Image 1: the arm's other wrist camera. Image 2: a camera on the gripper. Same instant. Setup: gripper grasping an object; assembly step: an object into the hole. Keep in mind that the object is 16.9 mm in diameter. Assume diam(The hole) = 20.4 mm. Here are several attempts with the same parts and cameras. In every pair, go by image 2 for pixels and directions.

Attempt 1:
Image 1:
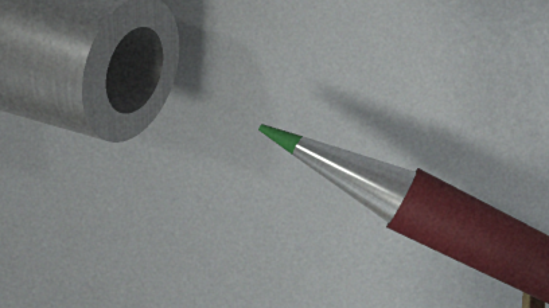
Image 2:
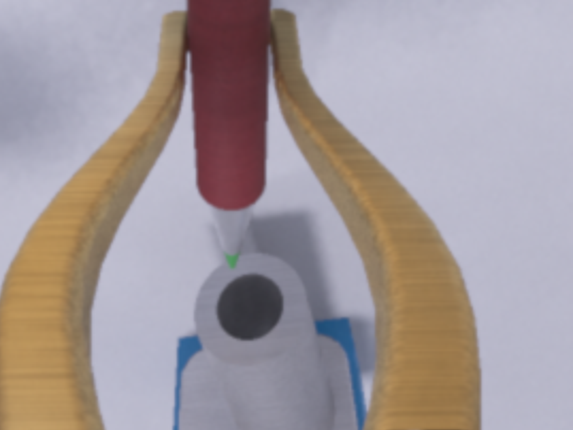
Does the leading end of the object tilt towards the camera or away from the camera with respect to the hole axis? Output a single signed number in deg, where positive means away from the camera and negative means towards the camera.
4.6
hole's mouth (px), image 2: (249, 305)
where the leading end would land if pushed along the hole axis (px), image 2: (252, 325)
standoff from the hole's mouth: 29 mm

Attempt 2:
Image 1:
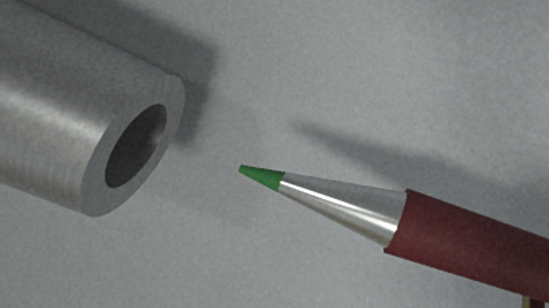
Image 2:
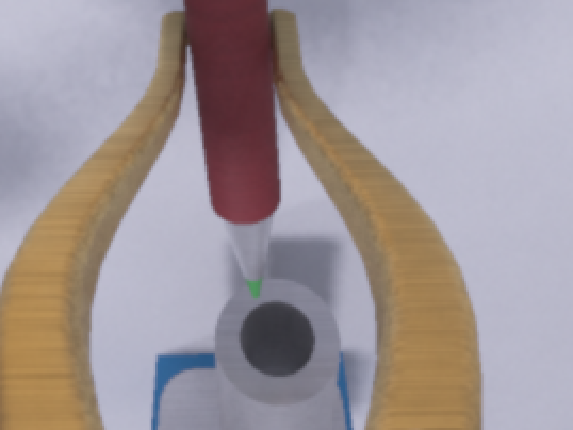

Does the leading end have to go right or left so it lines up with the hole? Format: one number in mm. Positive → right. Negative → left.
6

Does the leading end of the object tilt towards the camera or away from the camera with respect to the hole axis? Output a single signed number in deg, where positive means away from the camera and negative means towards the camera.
-5.0
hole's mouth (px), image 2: (277, 337)
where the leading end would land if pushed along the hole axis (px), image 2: (256, 338)
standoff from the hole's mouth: 20 mm
